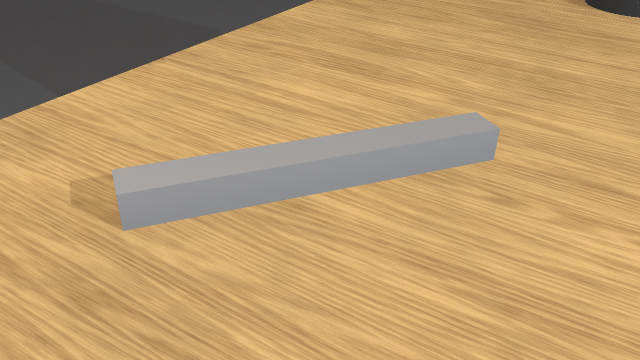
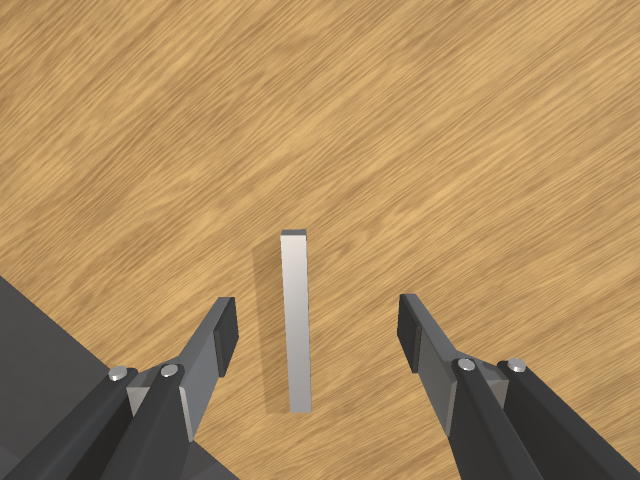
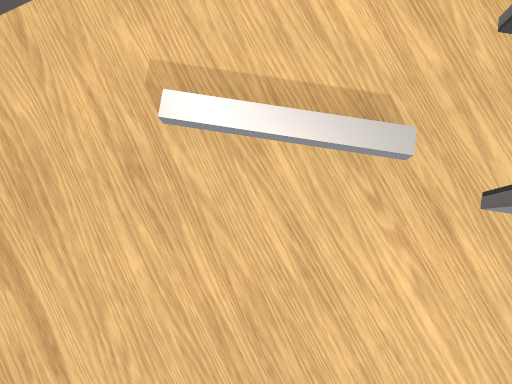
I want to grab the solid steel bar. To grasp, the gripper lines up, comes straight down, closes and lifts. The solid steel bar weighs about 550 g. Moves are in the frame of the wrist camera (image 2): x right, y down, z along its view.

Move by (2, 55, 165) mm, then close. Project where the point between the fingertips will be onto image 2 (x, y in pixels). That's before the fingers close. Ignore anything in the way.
(321, 333)

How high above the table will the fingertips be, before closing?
6 mm

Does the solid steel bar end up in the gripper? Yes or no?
Yes
